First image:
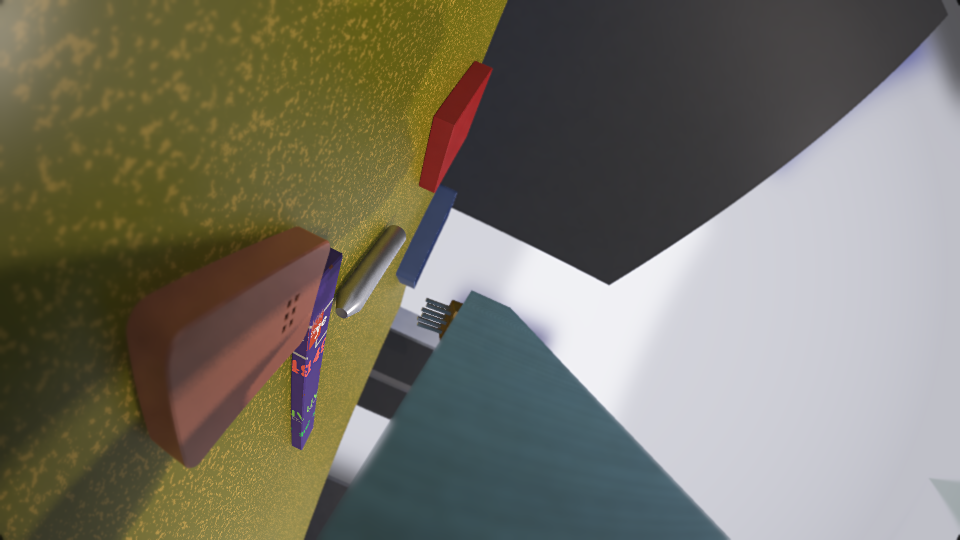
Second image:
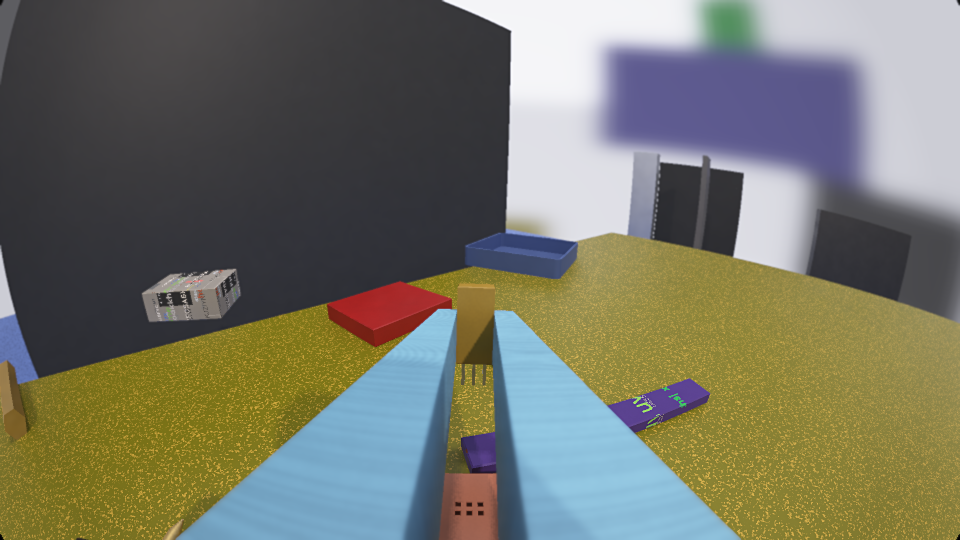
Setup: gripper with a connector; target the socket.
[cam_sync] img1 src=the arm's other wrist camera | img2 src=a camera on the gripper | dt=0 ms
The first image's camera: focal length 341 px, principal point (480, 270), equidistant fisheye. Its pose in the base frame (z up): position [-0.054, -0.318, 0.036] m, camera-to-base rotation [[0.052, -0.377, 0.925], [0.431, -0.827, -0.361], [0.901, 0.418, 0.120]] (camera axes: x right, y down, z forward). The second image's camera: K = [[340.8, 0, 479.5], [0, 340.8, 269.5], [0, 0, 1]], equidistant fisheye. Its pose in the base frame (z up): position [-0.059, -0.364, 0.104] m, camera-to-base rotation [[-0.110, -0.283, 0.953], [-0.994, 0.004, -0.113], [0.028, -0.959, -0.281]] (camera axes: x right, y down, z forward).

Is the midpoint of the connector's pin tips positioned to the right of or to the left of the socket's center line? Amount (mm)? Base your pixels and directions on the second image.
0.5 mm right

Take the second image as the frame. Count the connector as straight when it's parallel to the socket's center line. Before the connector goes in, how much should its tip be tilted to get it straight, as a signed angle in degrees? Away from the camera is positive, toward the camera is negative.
+11°

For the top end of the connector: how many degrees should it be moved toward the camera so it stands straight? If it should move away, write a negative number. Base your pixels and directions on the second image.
+11°

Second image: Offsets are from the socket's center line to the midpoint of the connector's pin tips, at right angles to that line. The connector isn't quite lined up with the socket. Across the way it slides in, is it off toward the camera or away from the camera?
away

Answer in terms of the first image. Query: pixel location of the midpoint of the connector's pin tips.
(421, 311)

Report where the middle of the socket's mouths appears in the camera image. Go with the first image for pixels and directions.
(290, 313)

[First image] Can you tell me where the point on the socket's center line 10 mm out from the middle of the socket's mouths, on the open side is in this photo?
(327, 333)

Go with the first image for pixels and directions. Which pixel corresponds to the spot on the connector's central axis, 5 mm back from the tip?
(436, 316)

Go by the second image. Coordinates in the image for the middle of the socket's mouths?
(469, 508)

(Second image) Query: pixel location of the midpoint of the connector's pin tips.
(473, 382)

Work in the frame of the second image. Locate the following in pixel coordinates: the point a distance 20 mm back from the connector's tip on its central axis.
(475, 325)

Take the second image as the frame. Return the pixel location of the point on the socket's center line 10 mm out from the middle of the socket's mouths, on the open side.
(469, 490)

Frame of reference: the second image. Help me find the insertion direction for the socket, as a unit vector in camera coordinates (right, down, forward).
[-0.03, 0.96, 0.28]

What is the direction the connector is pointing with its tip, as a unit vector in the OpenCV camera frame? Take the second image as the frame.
[-0.03, 1.00, 0.09]

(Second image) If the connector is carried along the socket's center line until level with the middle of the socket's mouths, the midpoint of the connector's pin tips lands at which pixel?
(472, 440)

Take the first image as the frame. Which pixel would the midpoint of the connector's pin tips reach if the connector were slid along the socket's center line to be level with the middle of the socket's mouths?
(341, 273)
